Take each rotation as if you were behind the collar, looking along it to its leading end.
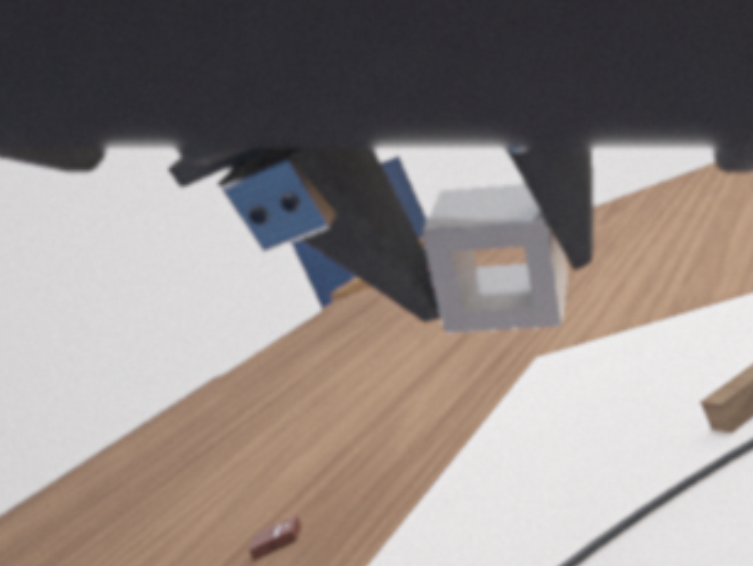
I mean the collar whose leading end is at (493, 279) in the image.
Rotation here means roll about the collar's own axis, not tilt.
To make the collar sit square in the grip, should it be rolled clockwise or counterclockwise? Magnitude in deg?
clockwise, 18°

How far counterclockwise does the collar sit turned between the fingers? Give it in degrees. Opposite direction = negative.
18

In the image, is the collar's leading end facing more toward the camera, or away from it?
toward
